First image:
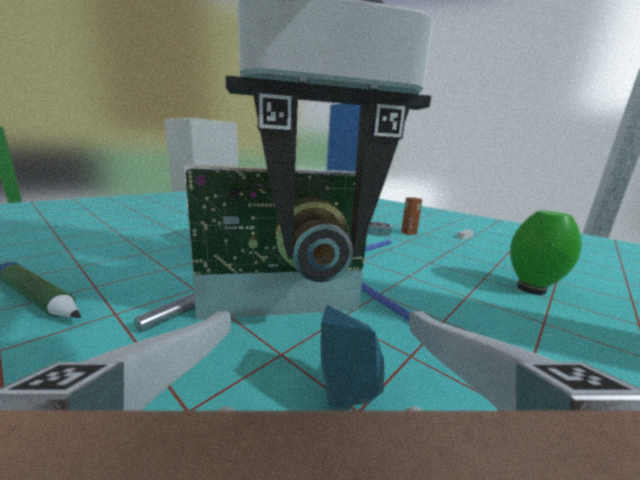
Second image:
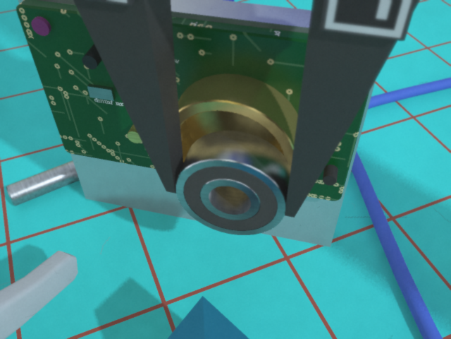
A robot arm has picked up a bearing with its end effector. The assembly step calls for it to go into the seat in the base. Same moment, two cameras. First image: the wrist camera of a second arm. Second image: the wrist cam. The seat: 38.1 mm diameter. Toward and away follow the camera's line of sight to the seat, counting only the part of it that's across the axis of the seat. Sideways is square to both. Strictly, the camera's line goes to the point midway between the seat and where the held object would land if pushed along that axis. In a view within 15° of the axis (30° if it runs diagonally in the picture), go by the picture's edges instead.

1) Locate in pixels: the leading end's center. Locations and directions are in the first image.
(319, 247)
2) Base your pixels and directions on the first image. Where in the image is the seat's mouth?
(313, 237)
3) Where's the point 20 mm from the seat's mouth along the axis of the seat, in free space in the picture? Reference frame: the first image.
(319, 248)
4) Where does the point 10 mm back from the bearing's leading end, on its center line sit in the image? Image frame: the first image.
(322, 252)
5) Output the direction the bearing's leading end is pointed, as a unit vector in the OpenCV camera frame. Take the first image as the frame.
[-0.21, -0.30, 0.93]
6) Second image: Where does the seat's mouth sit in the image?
(227, 156)
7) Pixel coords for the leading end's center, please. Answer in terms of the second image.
(238, 171)
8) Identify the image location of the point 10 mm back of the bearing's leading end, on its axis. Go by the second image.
(232, 192)
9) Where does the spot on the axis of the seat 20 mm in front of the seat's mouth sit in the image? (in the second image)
(212, 200)
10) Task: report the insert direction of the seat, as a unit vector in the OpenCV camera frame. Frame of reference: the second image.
[0.24, -0.70, 0.67]
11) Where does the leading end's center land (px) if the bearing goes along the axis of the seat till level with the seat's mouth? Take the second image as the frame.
(238, 170)
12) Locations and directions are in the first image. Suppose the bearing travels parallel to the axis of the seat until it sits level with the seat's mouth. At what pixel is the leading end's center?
(318, 246)
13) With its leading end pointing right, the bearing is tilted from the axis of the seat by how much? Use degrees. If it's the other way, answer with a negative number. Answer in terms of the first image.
-1
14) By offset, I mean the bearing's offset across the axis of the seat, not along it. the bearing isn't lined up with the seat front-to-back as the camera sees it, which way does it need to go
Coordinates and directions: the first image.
forward, toward the camera
